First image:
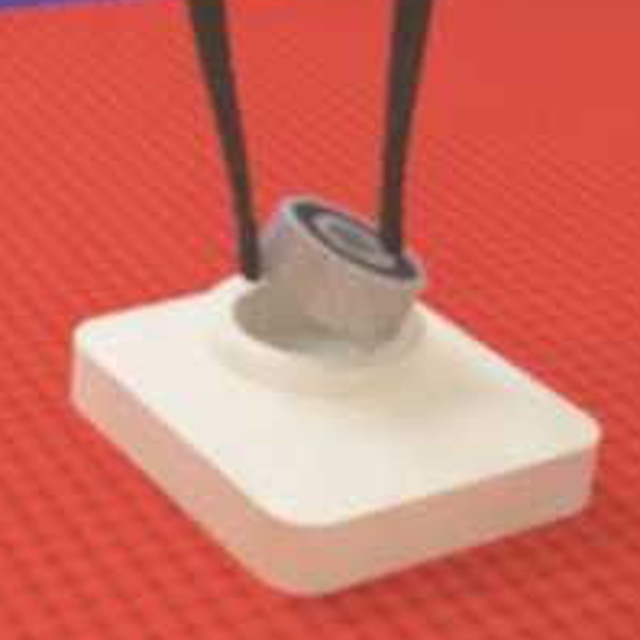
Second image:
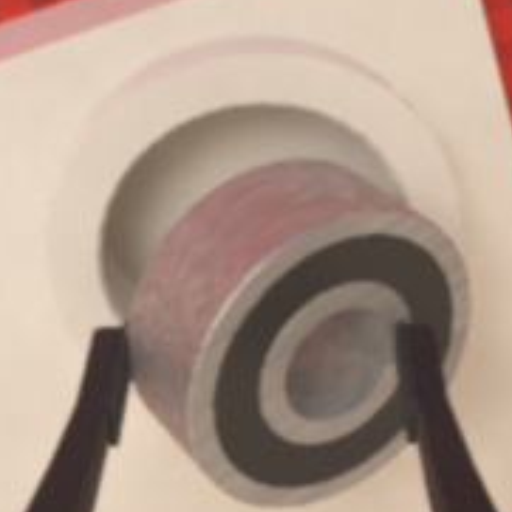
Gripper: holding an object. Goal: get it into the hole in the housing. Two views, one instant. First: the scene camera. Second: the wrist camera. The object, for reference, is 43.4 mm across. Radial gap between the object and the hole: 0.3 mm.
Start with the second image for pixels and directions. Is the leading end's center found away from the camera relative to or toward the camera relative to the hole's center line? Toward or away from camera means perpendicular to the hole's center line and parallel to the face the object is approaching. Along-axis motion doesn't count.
Away
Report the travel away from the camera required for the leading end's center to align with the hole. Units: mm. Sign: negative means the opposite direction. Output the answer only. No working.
-3.7
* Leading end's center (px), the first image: (323, 293)
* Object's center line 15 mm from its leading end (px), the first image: (351, 246)
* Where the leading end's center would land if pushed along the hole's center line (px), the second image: (261, 274)
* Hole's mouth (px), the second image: (258, 252)
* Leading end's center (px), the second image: (269, 305)
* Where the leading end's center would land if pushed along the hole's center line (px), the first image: (320, 323)
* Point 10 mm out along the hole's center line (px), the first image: (318, 283)
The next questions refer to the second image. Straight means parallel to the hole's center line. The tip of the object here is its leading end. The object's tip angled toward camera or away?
toward
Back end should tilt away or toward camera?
toward
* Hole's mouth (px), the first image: (314, 317)
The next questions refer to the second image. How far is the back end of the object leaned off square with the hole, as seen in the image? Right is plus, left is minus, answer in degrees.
23°
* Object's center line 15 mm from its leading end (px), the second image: (330, 357)
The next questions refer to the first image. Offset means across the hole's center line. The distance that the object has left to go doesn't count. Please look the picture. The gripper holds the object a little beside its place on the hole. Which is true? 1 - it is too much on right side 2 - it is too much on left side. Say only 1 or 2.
1
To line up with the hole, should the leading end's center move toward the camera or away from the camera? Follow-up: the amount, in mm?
Away, 3.3 mm
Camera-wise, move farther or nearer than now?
Farther
